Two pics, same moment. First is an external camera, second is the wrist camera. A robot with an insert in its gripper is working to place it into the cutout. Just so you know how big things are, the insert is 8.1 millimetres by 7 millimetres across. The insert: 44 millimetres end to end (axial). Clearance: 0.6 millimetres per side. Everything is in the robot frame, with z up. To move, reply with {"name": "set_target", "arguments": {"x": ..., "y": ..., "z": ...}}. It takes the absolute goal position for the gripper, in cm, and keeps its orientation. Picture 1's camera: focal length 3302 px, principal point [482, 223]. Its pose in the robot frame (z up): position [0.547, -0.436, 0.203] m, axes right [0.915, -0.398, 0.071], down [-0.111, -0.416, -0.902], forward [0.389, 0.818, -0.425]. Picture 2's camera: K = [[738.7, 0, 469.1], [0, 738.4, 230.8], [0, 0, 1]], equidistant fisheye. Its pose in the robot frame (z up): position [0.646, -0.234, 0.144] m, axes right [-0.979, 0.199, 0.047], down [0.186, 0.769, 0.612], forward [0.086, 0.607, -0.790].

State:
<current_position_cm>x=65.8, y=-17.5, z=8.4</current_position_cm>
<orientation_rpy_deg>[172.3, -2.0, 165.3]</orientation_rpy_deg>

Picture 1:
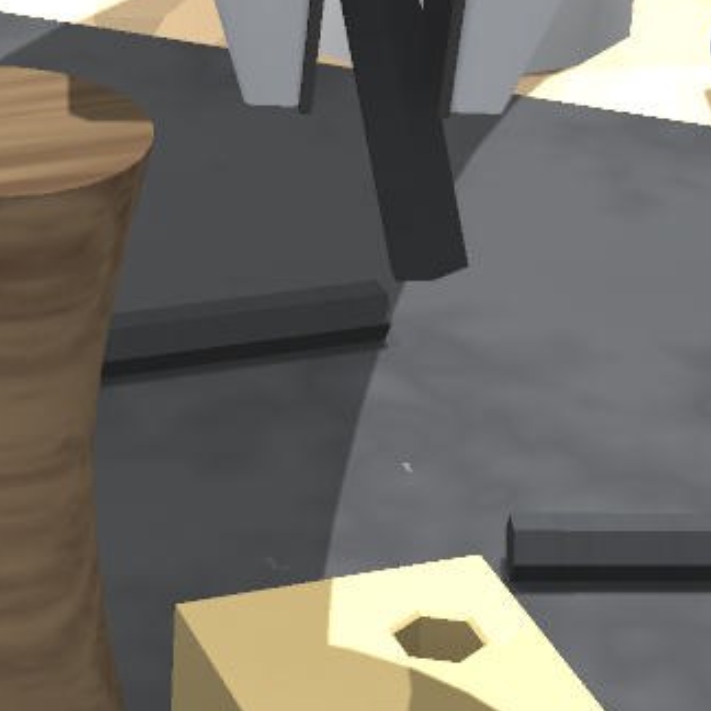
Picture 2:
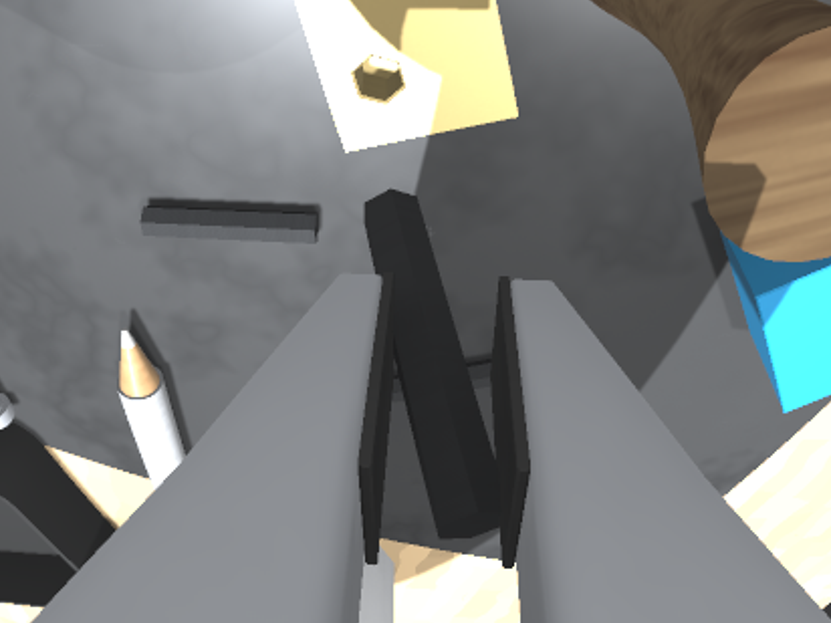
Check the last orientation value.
[172.3, -2.0, 165.3]
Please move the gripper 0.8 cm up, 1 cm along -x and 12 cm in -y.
{"name": "set_target", "arguments": {"x": 64.8, "y": -29.5, "z": 9.2}}
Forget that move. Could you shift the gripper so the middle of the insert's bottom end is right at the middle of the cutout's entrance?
{"name": "set_target", "arguments": {"x": 66.2, "y": -17.4, "z": 4.2}}
